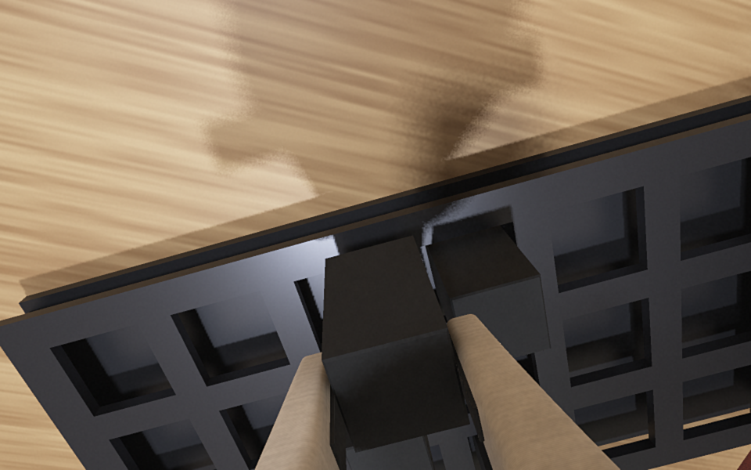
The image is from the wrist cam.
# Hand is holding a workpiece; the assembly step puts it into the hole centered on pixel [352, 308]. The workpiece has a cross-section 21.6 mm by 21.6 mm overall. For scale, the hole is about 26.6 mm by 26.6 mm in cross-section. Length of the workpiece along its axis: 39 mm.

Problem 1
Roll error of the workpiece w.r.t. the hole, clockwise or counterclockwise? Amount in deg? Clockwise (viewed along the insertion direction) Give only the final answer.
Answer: 1° clockwise
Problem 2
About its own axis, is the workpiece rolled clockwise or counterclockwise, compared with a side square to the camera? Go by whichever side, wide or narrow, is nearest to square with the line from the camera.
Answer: Counterclockwise
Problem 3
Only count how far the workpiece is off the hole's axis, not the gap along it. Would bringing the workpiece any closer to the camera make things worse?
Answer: Yes
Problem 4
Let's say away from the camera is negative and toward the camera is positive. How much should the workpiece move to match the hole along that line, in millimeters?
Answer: -16 mm
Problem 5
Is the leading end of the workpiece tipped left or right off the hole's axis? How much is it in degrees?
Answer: 0°
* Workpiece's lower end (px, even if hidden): [379, 284]
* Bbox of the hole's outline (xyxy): [293, 256, 407, 356]
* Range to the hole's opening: 14.4 cm
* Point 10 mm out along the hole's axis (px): [353, 328]
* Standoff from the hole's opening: 16 mm
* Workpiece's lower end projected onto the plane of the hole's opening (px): [374, 255]
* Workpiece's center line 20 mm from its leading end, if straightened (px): [388, 331]
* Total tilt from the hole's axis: 0°
